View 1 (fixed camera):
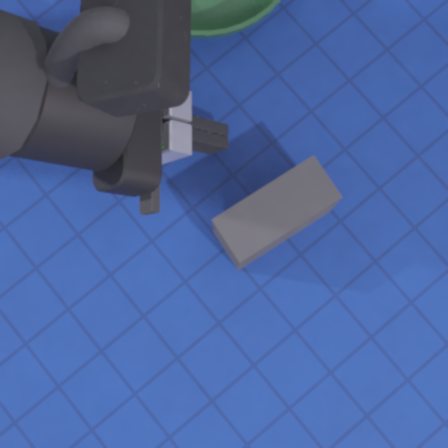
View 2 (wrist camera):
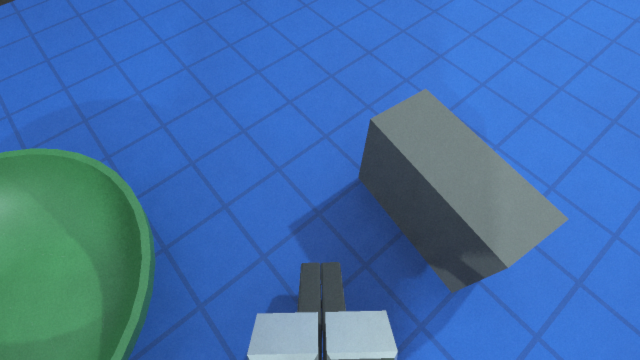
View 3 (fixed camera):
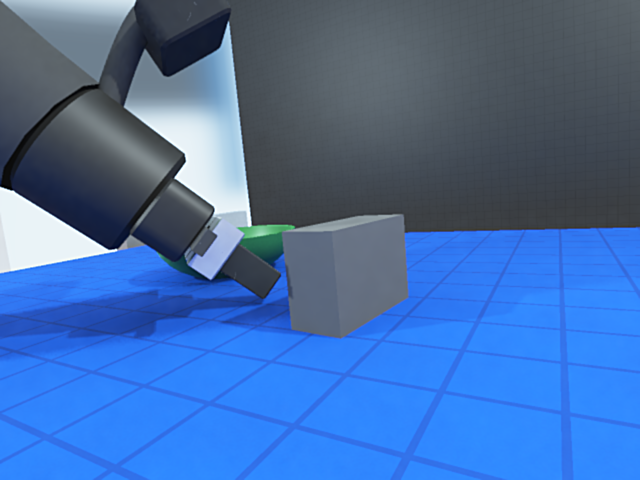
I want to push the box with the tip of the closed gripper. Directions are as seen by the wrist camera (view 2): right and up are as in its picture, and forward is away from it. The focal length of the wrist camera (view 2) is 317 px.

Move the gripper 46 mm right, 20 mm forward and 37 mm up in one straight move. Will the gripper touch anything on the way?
Yes.

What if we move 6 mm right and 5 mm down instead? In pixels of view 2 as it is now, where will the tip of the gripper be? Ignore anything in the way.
[336, 291]

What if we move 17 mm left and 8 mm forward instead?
[282, 274]
